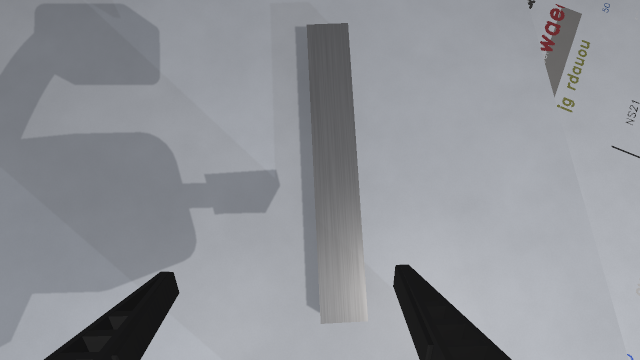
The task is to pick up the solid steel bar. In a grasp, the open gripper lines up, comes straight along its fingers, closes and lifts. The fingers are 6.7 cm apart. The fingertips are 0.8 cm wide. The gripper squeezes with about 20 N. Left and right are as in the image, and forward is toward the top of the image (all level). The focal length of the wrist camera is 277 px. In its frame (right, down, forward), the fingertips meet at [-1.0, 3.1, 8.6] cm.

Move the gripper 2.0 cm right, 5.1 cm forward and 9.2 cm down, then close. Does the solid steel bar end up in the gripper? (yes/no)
yes

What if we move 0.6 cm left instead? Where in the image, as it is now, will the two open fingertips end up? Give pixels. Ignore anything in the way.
[158, 282] and [376, 275]

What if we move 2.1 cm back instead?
[172, 354] and [396, 347]
